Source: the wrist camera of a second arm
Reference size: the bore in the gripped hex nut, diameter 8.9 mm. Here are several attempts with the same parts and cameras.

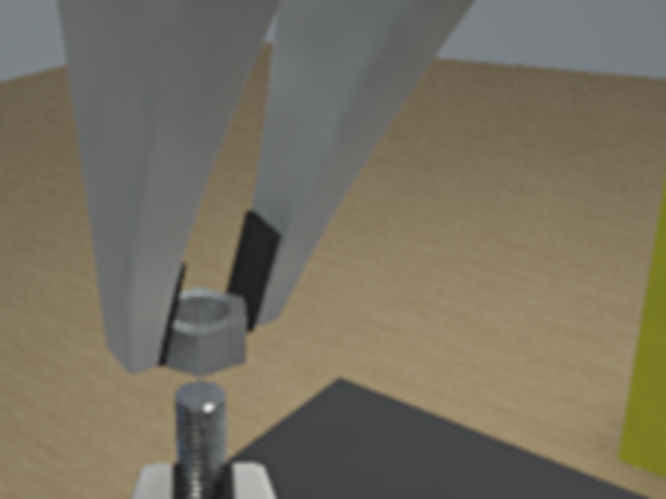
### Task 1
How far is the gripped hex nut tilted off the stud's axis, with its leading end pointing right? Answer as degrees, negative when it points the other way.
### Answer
0
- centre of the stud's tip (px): (200, 393)

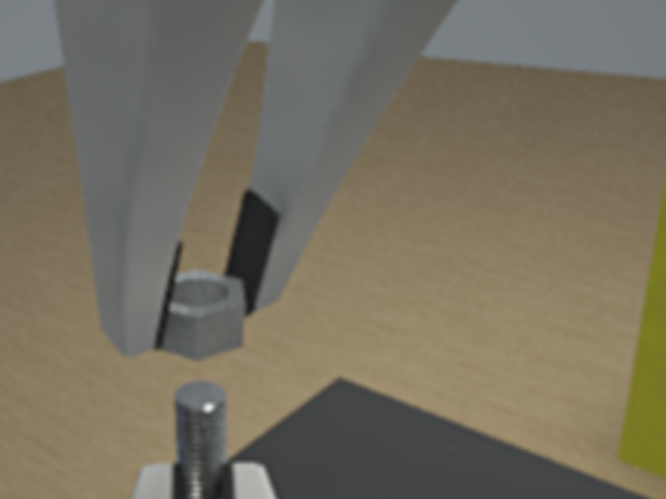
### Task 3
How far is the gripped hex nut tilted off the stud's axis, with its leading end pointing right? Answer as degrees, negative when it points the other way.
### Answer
0
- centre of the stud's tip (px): (200, 393)

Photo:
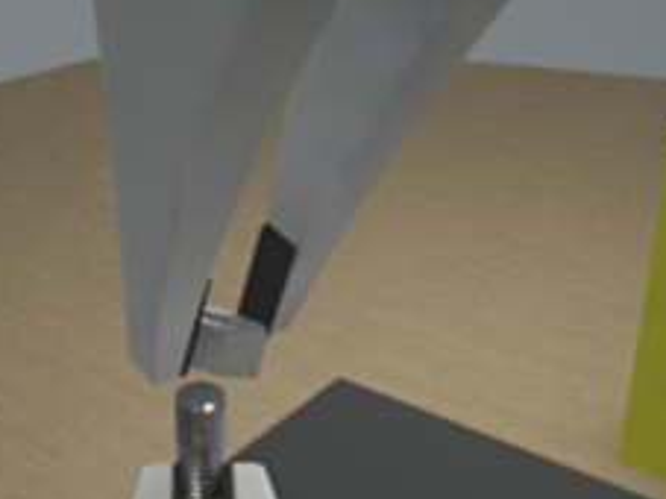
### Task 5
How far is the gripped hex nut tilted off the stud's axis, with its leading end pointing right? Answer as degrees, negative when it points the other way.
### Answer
-14
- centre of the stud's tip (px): (200, 393)

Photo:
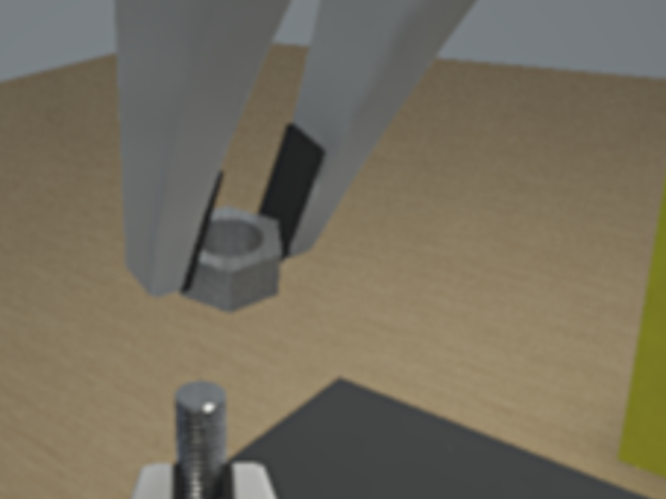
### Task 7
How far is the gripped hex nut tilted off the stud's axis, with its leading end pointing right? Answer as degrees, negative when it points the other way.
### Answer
-1
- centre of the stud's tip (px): (200, 393)

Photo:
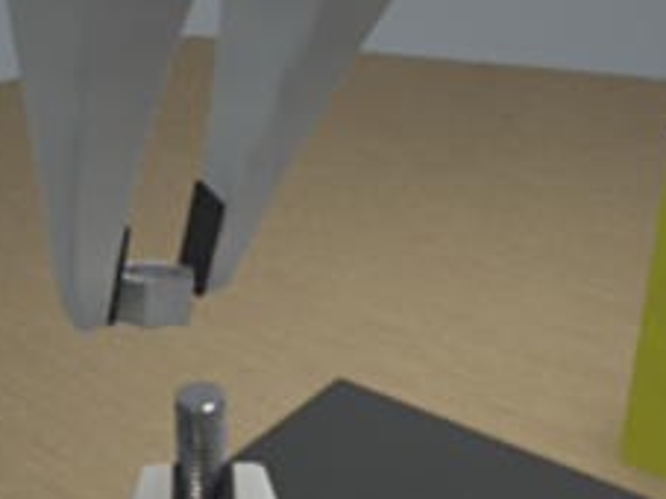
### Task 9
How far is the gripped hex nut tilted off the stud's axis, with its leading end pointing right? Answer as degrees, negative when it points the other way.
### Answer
-4
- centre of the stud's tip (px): (200, 393)

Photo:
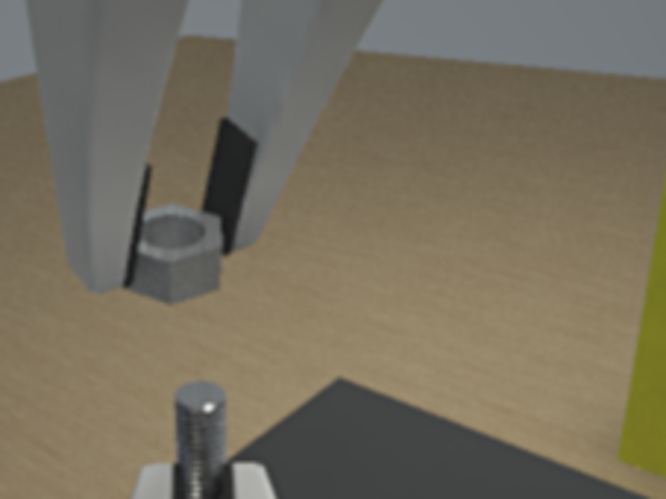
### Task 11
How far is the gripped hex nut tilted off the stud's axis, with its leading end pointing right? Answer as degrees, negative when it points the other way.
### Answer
-1
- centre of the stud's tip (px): (200, 393)

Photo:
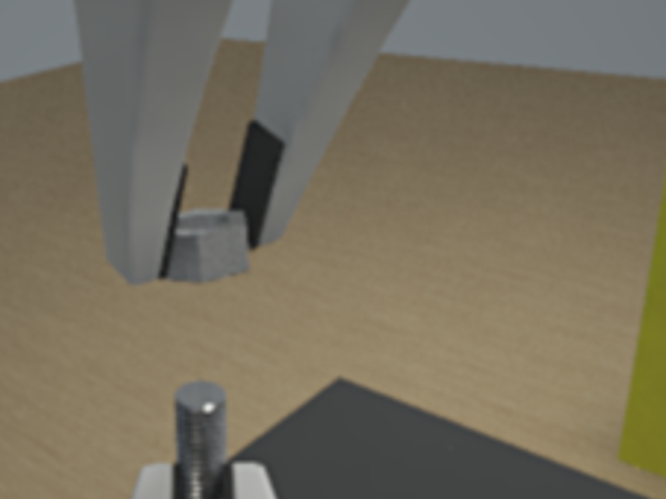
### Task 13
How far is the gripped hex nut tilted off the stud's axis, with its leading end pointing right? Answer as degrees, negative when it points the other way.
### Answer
5
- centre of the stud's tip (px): (200, 393)

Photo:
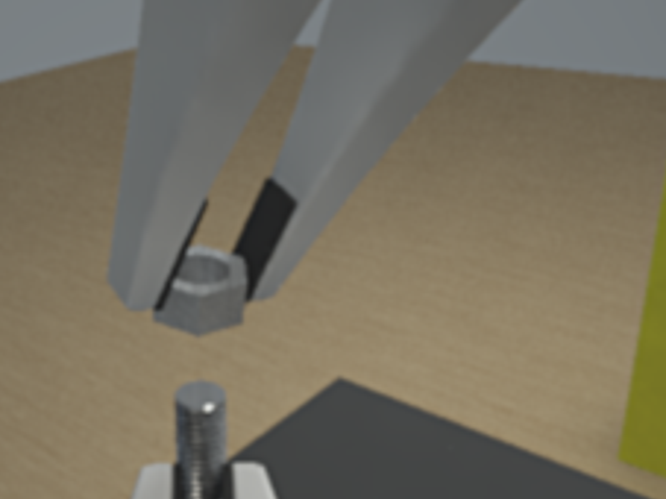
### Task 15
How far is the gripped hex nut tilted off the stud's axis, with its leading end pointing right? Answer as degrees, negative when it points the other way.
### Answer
-3
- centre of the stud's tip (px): (200, 393)
